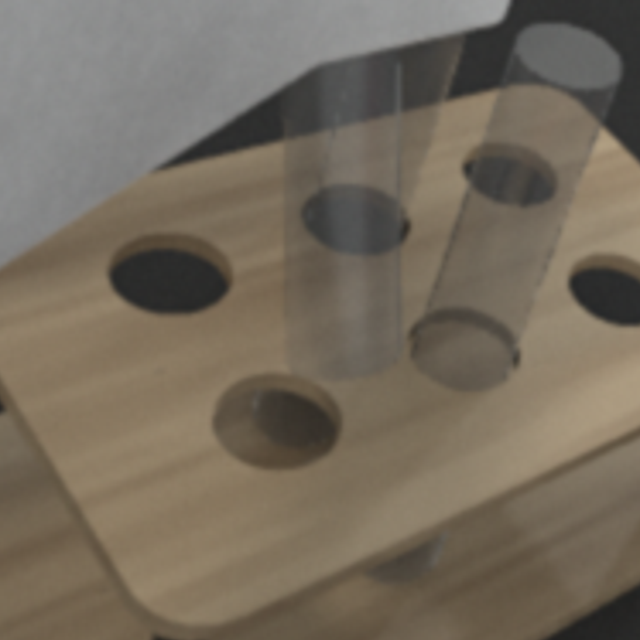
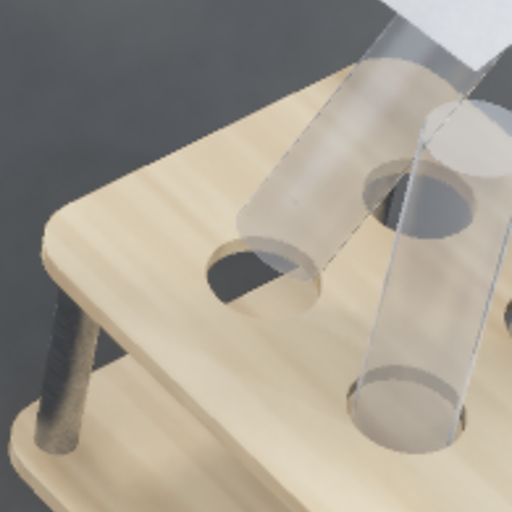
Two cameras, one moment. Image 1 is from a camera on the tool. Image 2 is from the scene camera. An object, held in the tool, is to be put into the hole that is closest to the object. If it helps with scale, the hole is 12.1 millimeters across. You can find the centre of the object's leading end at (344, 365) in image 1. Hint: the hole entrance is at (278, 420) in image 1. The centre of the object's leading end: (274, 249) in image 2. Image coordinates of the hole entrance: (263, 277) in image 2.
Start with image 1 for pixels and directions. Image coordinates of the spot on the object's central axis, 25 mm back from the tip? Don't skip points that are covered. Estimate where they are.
(342, 102)
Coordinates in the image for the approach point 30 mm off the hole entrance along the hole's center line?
(349, 182)
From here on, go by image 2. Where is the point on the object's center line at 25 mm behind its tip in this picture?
(421, 67)
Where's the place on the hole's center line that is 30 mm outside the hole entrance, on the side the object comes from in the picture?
(308, 74)
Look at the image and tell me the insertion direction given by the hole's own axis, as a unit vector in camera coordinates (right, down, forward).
[0.02, 0.71, 0.70]
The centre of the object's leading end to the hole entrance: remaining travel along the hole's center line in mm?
8.9 mm
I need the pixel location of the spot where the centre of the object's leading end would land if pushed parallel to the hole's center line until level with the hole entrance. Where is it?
(261, 307)
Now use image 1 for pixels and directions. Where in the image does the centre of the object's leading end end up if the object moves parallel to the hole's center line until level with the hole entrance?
(323, 430)
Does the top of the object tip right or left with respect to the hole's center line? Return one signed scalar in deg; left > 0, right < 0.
17
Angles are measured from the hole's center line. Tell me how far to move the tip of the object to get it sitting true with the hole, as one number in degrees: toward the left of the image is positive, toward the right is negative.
17°
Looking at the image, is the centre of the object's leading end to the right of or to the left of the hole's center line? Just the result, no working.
Right
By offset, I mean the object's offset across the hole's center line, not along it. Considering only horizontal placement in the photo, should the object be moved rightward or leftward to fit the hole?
It should be moved leftward.
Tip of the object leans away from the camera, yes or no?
No
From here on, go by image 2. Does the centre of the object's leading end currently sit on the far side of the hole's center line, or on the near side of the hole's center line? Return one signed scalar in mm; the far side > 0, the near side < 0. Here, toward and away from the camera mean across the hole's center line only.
-4.3
